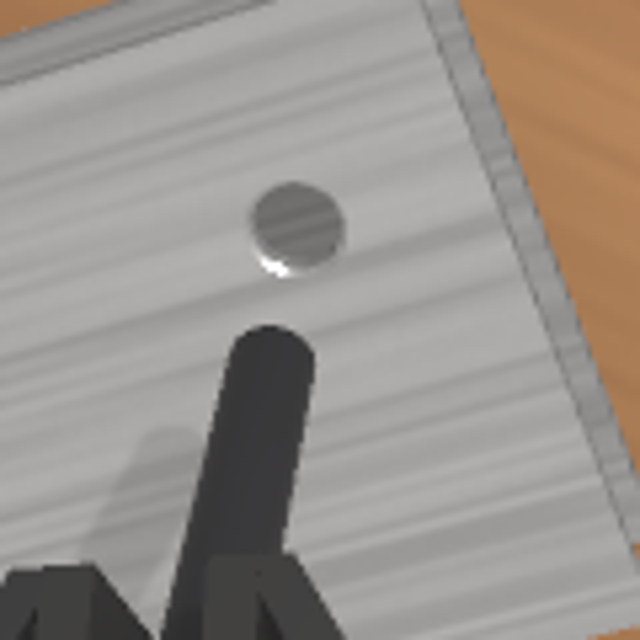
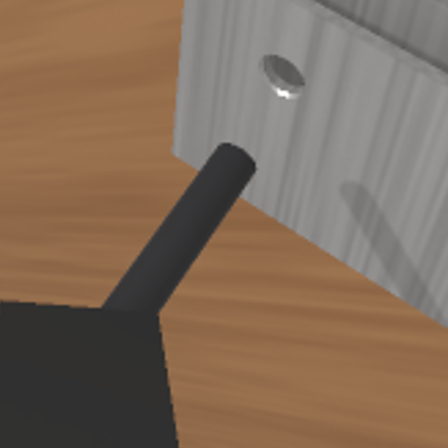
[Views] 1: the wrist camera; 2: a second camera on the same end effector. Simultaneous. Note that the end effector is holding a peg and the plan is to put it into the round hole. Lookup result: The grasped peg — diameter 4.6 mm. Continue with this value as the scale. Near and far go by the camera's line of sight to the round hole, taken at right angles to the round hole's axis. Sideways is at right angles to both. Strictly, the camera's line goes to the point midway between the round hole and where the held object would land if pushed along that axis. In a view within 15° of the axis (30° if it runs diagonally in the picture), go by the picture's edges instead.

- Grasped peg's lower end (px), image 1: [272, 363]
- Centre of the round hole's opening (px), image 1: [295, 230]
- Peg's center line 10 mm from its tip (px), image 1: [247, 479]
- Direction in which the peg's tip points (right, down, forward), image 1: [0.05, -0.40, 0.92]
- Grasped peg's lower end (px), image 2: [236, 159]
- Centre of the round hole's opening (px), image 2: [281, 76]
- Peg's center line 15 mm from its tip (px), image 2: [156, 272]
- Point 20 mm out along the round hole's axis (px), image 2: [168, 203]
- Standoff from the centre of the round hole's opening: 11.6 mm
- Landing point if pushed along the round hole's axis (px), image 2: [298, 88]
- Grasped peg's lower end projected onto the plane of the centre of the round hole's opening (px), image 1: [303, 264]

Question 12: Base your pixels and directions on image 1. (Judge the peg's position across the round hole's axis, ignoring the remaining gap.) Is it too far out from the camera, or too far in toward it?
Too far out from the camera, 1.9 mm.

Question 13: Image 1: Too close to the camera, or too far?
Too far.

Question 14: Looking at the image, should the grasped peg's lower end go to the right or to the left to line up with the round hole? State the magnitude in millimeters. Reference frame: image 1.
Left, 1.0 mm

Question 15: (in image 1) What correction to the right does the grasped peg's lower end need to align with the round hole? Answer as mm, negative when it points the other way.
-1.0

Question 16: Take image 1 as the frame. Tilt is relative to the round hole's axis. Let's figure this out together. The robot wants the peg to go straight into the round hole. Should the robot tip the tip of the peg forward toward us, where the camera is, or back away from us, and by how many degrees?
Back away from us, 4 degrees.

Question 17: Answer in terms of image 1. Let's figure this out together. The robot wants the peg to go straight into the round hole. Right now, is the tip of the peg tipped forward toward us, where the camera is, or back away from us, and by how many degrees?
Forward toward us, 4 degrees.
